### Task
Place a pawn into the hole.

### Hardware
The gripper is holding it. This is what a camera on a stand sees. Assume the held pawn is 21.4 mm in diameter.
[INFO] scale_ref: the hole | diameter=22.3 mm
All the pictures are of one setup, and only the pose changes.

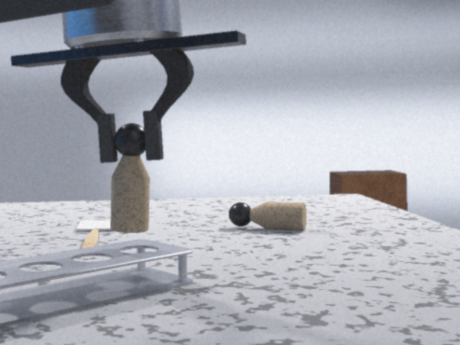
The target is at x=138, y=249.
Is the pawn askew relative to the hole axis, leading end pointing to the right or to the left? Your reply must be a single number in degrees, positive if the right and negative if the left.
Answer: -3

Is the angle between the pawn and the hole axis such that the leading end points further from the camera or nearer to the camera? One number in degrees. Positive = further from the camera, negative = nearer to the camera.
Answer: 1
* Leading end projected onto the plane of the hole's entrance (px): x=129, y=248

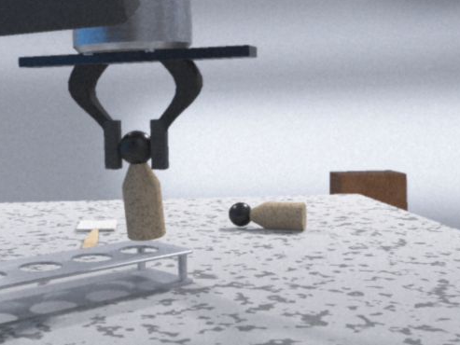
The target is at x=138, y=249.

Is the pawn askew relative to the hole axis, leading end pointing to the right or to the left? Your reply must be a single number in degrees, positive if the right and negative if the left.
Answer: 5

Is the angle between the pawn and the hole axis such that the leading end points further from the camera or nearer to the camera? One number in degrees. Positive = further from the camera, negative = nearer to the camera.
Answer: 5
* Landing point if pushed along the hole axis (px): x=147, y=248

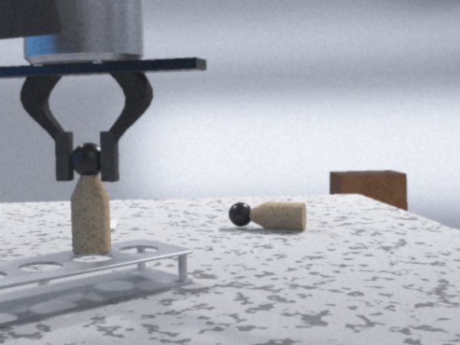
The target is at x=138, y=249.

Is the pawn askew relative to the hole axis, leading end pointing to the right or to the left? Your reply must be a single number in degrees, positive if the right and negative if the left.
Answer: 1

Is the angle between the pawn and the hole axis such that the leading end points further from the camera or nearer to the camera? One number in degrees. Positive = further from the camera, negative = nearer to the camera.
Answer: -2
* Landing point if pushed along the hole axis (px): x=91, y=251

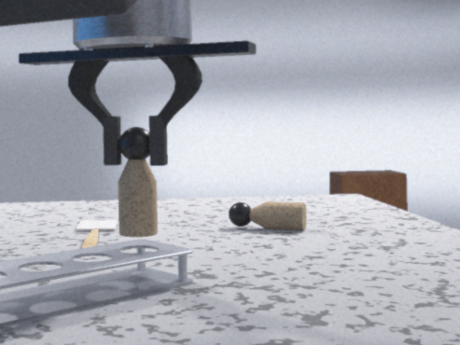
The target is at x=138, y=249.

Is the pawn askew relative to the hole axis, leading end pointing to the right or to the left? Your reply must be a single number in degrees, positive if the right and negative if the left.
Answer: 0

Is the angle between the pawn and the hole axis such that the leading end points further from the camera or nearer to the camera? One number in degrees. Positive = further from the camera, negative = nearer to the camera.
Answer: 0
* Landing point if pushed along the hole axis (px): x=138, y=249

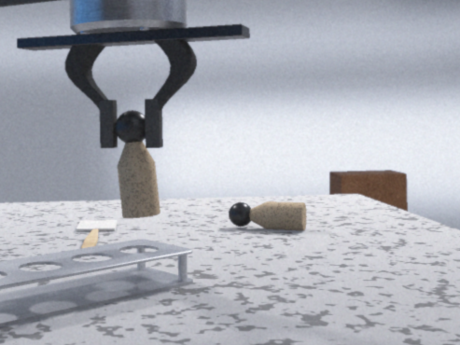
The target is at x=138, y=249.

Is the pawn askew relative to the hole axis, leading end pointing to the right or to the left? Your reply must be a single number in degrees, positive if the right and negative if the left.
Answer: 5

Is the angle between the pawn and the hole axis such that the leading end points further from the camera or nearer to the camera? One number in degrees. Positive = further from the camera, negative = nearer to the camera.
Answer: -2
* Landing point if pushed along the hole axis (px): x=142, y=247

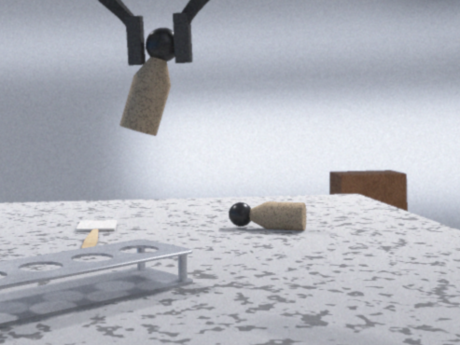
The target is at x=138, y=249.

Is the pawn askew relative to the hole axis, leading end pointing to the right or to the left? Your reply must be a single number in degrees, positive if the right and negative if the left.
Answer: -17

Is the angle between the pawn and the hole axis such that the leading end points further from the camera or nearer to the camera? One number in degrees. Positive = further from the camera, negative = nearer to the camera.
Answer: 1
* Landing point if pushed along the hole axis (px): x=140, y=248

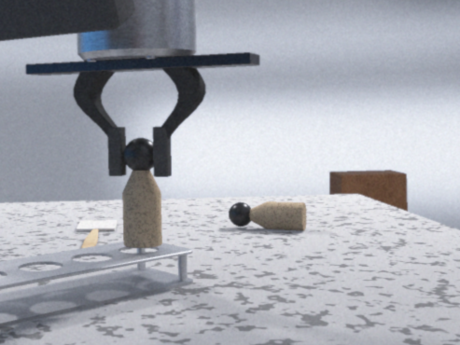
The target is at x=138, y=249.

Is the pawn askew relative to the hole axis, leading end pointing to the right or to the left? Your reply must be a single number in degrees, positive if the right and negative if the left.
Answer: 0

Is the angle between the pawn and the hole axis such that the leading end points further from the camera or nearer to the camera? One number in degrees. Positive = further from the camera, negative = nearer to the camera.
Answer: 0
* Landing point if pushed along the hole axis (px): x=143, y=248

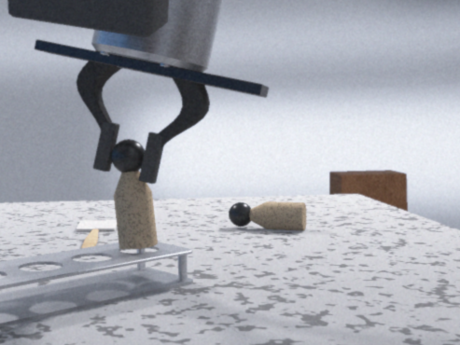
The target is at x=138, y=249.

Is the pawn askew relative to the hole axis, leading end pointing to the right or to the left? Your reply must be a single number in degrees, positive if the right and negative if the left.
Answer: 5

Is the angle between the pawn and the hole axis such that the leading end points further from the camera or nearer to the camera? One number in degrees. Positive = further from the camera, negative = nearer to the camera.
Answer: -2
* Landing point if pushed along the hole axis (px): x=138, y=249
